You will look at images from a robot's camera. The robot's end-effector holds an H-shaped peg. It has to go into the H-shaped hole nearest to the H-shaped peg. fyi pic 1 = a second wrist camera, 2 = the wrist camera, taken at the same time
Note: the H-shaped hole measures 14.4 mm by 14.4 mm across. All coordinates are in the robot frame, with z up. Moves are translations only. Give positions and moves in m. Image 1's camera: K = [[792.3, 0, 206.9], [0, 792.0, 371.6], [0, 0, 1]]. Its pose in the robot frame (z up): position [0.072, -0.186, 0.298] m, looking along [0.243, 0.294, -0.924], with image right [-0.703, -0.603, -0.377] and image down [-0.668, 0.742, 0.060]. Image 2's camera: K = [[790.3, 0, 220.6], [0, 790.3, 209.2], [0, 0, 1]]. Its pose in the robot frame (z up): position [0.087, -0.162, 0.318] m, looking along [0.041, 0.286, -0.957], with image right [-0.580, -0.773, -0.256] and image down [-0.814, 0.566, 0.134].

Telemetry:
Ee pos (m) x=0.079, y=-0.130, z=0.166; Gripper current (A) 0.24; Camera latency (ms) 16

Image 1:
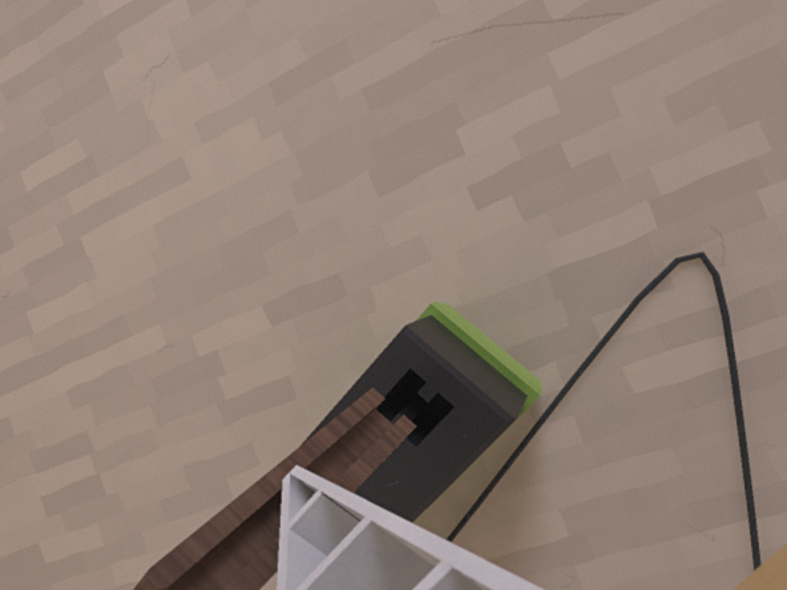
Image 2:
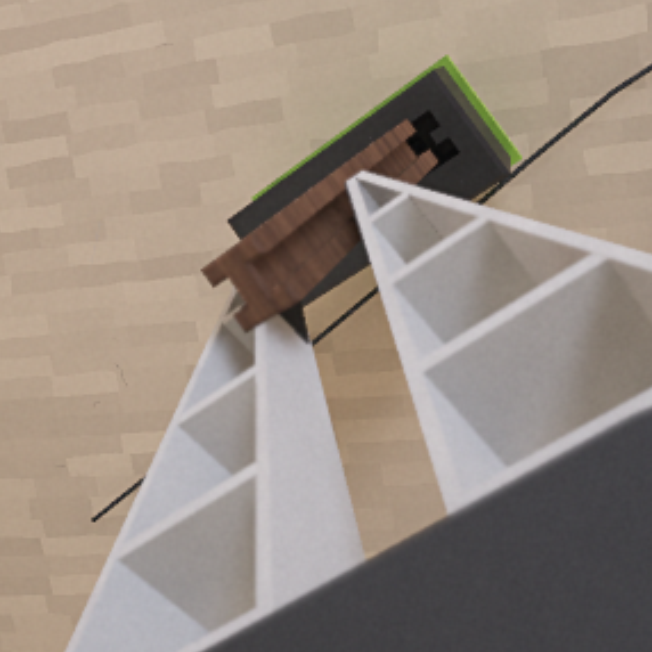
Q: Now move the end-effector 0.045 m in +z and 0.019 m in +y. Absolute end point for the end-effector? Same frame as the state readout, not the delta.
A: x=0.079, y=-0.111, z=0.211
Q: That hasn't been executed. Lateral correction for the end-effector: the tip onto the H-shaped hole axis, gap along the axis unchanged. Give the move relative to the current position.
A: x=-0.002, y=-0.001, z=0.000
